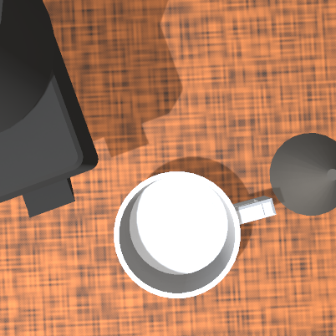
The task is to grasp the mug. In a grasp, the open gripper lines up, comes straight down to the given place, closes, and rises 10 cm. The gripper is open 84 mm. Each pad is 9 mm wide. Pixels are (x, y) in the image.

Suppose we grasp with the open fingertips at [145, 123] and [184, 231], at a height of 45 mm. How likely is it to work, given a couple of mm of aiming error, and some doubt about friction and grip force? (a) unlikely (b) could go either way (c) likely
c
